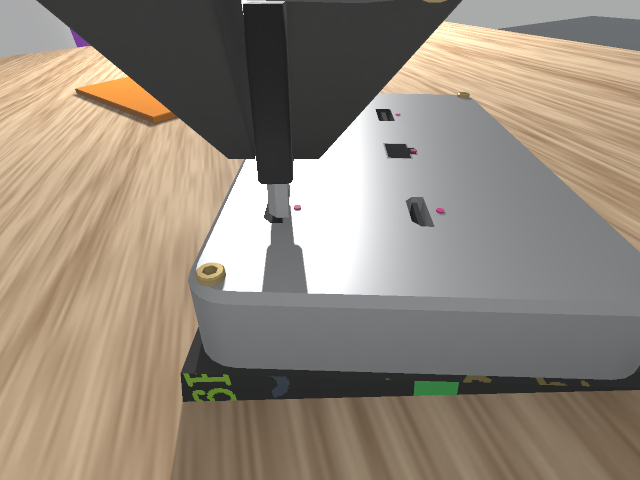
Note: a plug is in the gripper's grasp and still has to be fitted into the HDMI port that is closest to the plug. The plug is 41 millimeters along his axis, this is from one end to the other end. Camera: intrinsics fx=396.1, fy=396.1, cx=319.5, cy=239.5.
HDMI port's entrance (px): (276, 207)
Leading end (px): (280, 204)
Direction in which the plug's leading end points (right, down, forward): [0.01, 0.84, 0.53]
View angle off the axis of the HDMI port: 60.6 deg
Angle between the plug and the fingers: 37.7 deg
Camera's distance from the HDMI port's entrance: 9.8 cm
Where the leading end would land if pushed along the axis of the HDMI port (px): (280, 211)
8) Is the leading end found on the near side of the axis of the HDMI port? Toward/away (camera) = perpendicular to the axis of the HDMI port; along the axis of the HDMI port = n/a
Yes
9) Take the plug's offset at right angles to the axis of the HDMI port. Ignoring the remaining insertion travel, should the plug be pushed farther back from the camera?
Yes.
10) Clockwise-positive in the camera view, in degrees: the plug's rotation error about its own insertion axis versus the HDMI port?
-4.3°
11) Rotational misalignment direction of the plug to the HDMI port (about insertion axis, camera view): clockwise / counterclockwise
counterclockwise
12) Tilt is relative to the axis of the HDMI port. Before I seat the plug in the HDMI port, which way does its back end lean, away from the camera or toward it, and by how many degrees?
Away from the camera, by 2.0 degrees.
